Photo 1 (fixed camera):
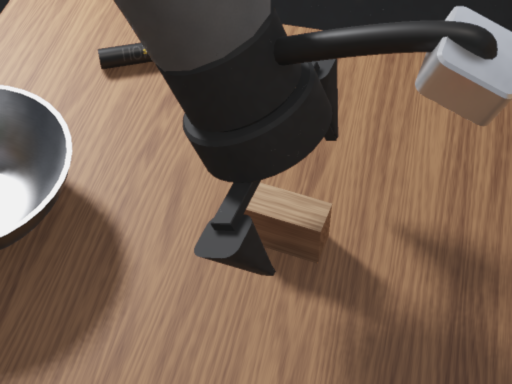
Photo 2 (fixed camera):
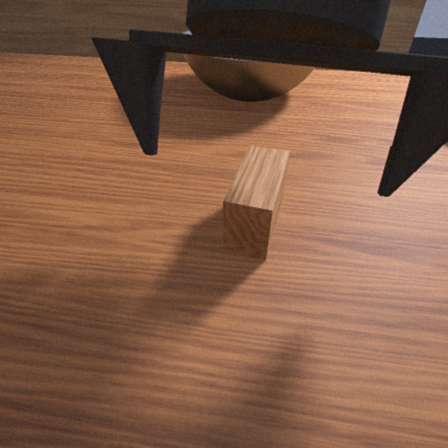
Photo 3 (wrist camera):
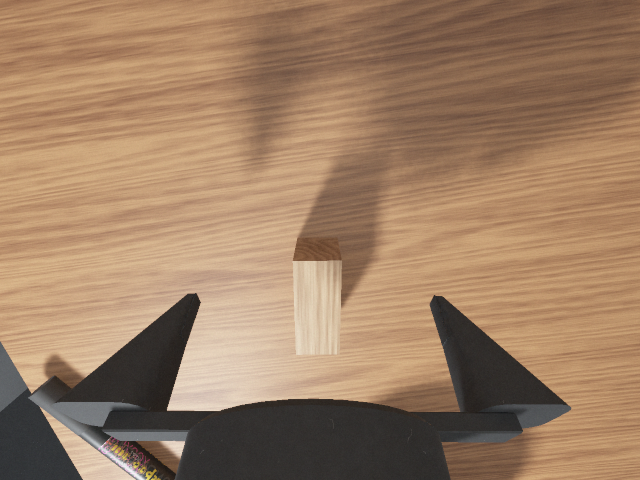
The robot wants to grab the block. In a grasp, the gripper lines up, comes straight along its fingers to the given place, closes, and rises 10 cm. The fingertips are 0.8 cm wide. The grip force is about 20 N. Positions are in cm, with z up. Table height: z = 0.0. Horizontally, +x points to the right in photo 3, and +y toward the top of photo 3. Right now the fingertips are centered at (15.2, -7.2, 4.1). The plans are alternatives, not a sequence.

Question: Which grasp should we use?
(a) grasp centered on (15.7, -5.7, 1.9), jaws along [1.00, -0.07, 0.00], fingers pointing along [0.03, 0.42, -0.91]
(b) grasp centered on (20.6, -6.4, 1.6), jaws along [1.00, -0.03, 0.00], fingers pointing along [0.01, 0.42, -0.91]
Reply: (a)

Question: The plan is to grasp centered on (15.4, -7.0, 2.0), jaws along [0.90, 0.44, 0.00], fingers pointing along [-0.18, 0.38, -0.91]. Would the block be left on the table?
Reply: No.

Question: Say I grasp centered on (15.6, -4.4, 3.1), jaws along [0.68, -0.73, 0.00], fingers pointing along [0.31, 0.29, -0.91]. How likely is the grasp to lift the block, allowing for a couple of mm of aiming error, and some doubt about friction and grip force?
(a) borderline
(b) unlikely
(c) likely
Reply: b

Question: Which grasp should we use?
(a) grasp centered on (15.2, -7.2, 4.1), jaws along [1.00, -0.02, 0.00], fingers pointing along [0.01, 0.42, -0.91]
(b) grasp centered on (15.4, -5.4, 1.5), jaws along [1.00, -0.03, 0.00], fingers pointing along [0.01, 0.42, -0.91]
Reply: (b)

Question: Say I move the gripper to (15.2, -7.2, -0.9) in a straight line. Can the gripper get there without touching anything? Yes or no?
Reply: No

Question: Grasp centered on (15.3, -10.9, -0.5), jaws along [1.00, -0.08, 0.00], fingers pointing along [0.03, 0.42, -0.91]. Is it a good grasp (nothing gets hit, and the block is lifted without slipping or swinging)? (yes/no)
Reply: no

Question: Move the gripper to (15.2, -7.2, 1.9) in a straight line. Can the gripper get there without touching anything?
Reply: Yes.
